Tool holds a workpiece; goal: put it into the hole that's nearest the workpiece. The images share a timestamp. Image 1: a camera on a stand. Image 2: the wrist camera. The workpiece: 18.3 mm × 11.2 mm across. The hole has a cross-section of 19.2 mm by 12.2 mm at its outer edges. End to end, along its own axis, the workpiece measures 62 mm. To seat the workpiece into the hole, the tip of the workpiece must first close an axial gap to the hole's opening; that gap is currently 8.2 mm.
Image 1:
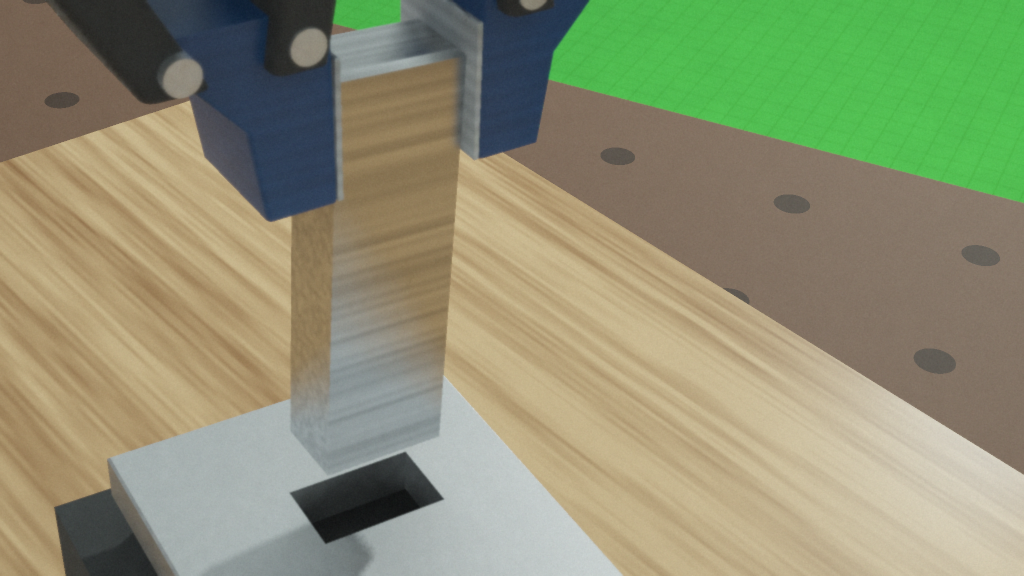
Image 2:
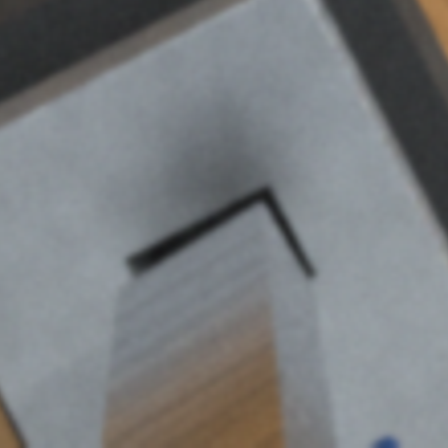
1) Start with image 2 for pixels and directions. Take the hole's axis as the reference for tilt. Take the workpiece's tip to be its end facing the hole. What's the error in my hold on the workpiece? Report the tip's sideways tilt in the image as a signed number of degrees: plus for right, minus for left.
-2°

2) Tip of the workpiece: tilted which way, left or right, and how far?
2° to the left

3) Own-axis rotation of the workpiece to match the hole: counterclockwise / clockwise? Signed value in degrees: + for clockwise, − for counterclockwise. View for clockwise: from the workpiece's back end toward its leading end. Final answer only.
3

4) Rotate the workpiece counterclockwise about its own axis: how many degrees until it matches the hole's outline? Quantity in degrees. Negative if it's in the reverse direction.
-3

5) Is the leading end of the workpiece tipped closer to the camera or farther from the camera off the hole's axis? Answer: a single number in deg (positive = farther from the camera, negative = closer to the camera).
1

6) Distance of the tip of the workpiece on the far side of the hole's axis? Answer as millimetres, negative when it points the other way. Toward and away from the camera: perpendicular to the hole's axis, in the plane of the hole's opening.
-3

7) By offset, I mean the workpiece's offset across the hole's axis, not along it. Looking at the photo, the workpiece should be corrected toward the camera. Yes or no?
No

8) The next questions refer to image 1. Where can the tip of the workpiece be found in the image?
[364, 438]

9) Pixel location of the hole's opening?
[367, 496]

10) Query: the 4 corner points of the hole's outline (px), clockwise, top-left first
[289, 492], [405, 451], [444, 499], [325, 544]

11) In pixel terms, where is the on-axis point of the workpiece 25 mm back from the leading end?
[370, 295]

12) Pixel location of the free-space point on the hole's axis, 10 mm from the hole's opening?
[366, 443]

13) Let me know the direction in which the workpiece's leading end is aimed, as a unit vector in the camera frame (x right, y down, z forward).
[-0.08, 0.83, 0.55]

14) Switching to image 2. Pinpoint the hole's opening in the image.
[220, 267]

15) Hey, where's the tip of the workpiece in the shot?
[215, 284]

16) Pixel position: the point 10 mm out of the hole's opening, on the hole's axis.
[217, 326]

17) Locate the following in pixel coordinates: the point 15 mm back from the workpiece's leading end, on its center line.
[217, 380]

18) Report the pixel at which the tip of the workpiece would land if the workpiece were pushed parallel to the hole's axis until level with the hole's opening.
[217, 239]

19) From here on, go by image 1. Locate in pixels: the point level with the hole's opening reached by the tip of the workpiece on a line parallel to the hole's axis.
[365, 480]

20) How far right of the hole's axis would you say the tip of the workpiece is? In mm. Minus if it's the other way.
0
